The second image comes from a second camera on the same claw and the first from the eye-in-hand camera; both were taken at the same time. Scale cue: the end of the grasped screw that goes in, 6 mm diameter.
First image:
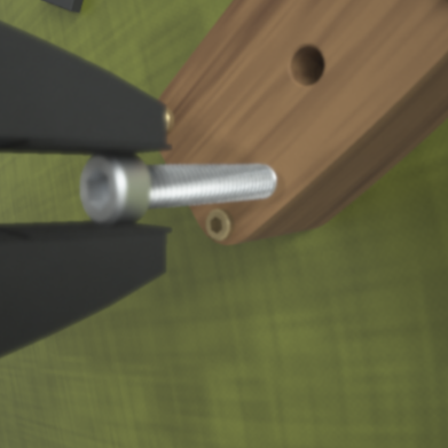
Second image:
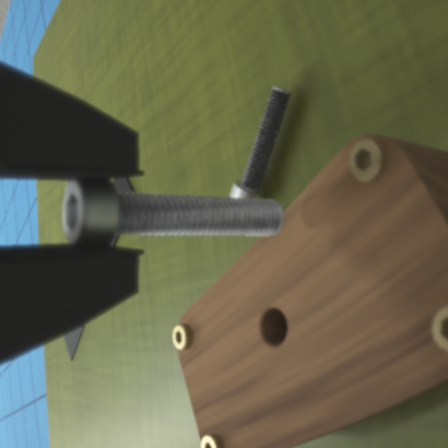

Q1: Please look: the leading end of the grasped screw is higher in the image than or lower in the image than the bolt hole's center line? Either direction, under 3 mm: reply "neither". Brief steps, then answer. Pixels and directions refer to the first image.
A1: Tip at (263, 181), bolt hole at (306, 65)
Gap along the axis ≈ 6.9 mm
Pushed straight in, it lands at (284, 180)
Its miss has a component of 117.0 px toward the bottom of the picture
Scale that way ≈ 5.63 px/mm
Offset = 117.0 / 5.63 = 20.8 mm
Final answer: Lower
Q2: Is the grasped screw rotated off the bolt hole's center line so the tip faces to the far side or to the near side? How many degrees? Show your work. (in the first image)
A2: Tip at (263, 181)
30 mm back along its center line: (126, 187)
If it were straight, that would be at (126, 187)
The difference has a component of 0.0 px to the near side
At about 5.02 px/mm, that's 0.0 / 5.02 = 0.0 mm
Its back end leans asin(0.0 / 30) = 0° that way
Final answer: 0°
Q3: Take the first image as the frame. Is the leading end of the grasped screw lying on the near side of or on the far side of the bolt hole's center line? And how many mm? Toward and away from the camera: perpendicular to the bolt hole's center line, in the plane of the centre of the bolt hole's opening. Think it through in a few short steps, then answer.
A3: The first image: tip at (263, 181), bolt hole at (306, 65)
The second image: tip at (272, 217), bolt hole at (273, 327)
Let g be the gap along the axis, d the offset away from the first image's camera, and s the offset downward in the first image
s ≈ 20.8 mm
In the first image it looks 1.7 mm out along the axis: 0.53 g + 0.83 d - 0.18 s = 1.7
In the second image it looks -2.4 mm out along the axis: 0.75 g - 0.6 d - 0.3 s = -2.4
Solving: g = 6.9 mm, d = 2.2 mm
Final answer: Far side, 2.2 mm
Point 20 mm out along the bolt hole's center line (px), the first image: (236, 46)
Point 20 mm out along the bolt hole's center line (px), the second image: (182, 338)
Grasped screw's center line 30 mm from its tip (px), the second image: (103, 212)
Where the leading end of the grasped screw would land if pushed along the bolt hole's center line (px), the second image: (301, 218)
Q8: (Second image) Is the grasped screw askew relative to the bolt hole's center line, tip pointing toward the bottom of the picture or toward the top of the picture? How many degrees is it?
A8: 0°
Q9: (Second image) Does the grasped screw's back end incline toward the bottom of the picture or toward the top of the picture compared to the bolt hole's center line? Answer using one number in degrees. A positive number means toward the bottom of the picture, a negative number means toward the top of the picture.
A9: 0
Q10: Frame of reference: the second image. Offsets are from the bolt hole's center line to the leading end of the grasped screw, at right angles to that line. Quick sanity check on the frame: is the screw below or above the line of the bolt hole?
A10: Above
